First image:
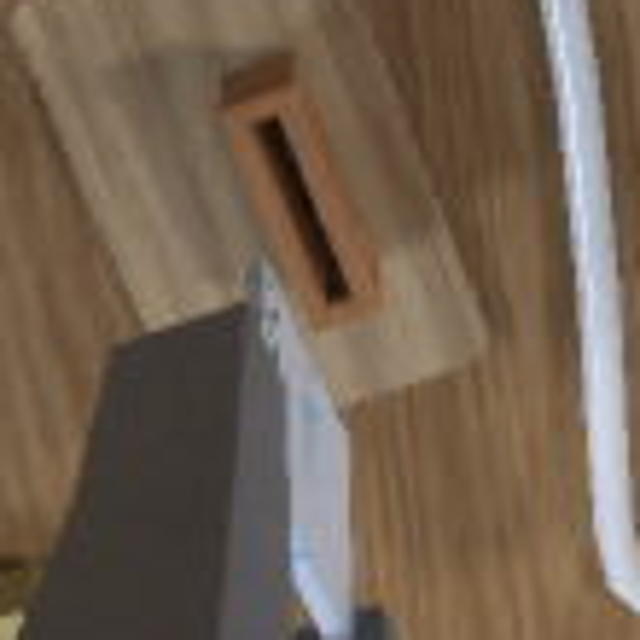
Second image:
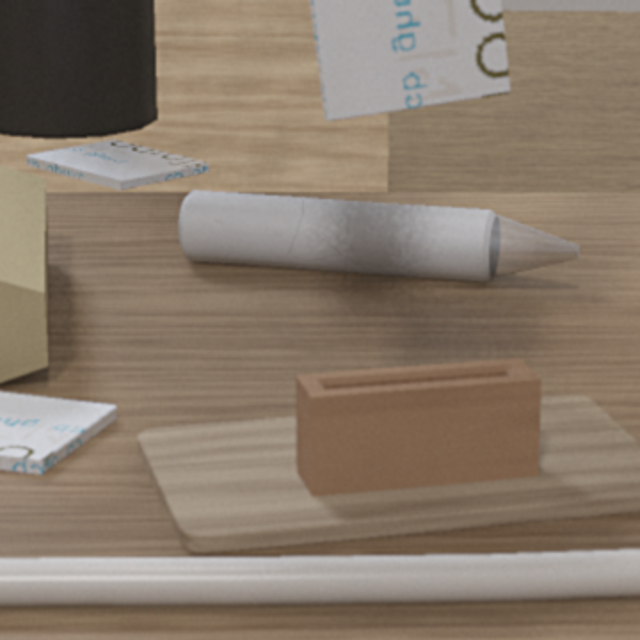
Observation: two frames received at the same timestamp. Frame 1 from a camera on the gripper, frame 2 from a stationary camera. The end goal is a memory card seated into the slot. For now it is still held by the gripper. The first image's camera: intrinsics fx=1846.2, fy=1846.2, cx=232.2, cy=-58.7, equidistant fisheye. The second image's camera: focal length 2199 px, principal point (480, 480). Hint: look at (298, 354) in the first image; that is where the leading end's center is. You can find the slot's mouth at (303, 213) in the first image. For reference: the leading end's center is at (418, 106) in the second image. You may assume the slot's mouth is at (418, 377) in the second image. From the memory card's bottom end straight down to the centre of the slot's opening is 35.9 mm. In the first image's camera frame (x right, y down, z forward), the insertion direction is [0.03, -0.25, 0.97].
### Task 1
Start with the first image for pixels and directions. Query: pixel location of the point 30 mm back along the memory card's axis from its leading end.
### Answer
(295, 543)
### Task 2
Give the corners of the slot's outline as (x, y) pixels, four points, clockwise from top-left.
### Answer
(251, 126), (278, 116), (352, 297), (327, 305)
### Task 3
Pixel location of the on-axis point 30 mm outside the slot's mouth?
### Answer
(306, 324)
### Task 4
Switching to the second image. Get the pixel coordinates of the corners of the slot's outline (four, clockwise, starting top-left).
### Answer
(322, 380), (505, 366), (513, 373), (328, 387)
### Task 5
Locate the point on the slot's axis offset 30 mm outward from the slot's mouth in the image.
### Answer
(421, 153)
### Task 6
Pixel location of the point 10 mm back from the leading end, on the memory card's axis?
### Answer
(409, 27)
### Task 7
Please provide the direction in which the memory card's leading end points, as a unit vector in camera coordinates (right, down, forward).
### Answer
[0.10, 0.94, 0.33]
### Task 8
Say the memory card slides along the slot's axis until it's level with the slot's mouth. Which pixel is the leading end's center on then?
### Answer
(415, 374)
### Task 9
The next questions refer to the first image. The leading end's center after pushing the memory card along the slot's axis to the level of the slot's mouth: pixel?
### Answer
(296, 217)
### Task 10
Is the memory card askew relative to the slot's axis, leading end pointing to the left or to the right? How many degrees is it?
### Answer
Right, 1°
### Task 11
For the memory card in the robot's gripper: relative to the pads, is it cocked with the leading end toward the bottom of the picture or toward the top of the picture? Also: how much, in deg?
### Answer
Up, 6°
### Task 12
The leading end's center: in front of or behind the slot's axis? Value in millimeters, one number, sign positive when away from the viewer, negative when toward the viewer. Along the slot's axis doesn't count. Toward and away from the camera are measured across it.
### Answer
+0.5
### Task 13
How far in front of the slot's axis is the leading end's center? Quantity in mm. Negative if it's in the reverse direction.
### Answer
-0.5
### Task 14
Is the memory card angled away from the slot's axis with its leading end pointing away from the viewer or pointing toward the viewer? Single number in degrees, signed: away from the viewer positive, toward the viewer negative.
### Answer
-7
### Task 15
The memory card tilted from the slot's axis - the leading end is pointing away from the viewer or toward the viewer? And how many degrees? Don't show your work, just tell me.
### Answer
Toward, 7°
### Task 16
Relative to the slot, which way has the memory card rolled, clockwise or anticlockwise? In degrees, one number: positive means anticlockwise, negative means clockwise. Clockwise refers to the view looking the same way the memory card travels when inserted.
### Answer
0
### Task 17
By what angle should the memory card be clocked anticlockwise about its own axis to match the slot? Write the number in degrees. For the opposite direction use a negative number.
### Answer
0
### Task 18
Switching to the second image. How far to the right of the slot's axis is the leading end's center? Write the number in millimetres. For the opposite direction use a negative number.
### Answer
-0.4
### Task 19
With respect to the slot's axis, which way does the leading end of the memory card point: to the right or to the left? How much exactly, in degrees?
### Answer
Right, 7°
